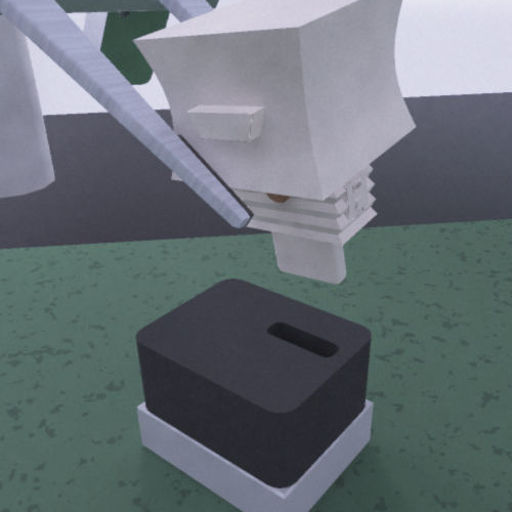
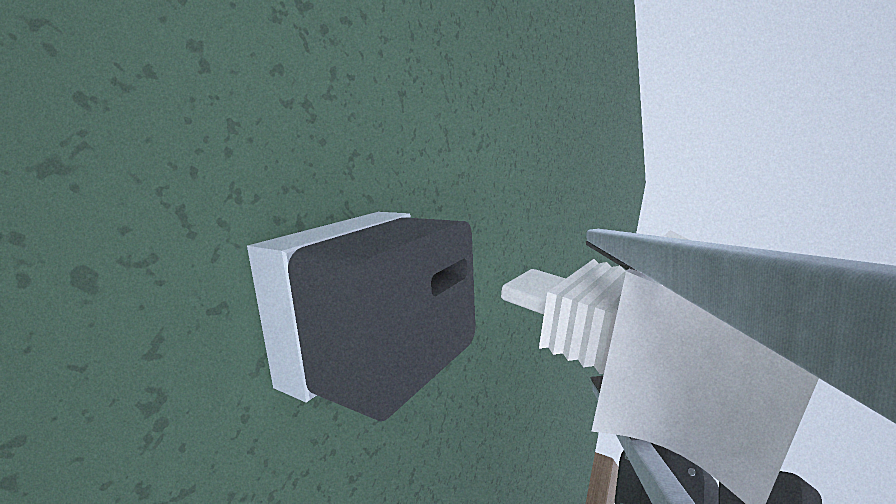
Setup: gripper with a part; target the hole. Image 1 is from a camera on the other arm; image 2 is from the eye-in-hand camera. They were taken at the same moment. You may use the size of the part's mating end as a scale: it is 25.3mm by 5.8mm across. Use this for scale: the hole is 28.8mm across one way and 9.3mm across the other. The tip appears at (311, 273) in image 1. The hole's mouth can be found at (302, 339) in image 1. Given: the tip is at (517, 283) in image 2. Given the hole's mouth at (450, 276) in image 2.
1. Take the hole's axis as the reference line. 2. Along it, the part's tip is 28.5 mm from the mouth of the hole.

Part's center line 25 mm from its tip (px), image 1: (301, 207)
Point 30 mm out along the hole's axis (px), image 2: (517, 286)
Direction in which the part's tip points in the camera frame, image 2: [-0.78, -0.24, 0.58]
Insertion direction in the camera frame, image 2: [-0.84, -0.09, 0.53]
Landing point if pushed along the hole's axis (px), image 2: (454, 273)
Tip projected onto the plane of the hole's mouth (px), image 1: (309, 341)
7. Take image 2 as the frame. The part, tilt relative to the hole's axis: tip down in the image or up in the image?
Up
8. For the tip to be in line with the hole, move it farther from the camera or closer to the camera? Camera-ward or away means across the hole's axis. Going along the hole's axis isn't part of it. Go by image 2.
Closer
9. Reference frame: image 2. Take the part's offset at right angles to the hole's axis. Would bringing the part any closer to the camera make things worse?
No
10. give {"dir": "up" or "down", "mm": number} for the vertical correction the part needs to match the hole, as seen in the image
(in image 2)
{"dir": "down", "mm": 1.3}
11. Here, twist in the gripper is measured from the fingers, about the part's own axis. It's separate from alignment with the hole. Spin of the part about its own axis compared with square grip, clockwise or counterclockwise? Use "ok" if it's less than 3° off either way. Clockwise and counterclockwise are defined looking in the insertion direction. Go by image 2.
ok
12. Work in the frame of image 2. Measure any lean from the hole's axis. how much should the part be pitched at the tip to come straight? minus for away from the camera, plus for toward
+3°
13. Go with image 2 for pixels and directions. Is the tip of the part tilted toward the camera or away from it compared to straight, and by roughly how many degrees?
Away from the camera, 3°
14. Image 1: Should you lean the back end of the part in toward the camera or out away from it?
away
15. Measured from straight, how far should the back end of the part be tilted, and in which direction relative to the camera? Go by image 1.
3°, away from the camera
